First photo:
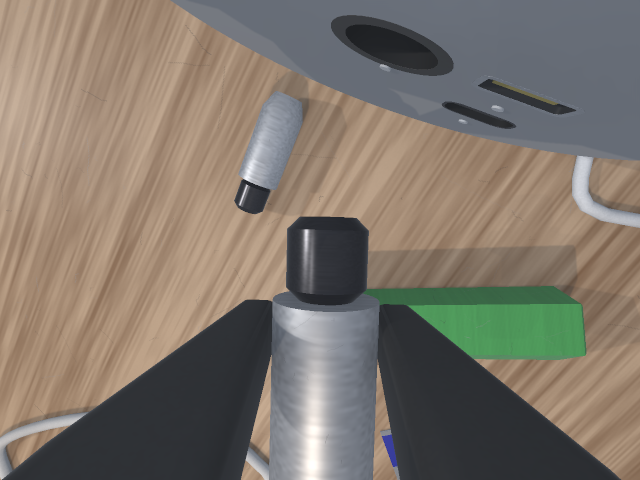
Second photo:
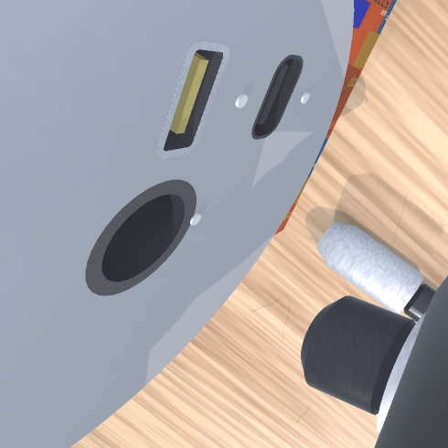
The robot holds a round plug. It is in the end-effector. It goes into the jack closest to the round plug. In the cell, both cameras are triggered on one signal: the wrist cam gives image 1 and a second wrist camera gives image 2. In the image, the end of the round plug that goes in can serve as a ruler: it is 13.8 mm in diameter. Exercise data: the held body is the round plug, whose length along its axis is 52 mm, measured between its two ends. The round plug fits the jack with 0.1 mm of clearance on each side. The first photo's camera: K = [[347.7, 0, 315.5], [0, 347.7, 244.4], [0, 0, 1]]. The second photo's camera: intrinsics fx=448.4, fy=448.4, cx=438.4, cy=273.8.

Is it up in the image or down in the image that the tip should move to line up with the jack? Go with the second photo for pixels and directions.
down
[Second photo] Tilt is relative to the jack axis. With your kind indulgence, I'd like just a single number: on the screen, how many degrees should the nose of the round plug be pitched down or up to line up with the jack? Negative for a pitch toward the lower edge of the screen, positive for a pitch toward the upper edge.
+8°
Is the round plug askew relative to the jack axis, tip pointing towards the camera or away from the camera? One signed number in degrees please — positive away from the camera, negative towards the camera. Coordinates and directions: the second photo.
+21
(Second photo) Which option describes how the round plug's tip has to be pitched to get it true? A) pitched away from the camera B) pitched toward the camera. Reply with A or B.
B
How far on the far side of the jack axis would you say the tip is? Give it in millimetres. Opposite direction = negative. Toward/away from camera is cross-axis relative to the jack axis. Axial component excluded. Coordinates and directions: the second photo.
+1.4
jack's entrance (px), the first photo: (390, 48)
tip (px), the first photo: (328, 217)
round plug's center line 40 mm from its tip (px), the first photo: (321, 444)
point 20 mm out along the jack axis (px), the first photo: (341, 180)
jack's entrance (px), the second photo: (146, 238)
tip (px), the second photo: (321, 335)
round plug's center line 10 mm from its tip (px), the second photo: (382, 361)
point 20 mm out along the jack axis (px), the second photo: (274, 317)
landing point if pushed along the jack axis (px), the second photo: (157, 233)
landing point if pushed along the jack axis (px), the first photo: (390, 52)
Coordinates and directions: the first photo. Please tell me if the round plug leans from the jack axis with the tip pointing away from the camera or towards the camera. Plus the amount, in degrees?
away, 12°
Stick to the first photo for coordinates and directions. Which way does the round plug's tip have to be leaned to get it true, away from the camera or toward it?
Toward
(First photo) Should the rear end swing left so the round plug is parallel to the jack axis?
yes
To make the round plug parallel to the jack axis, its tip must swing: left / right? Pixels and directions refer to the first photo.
right
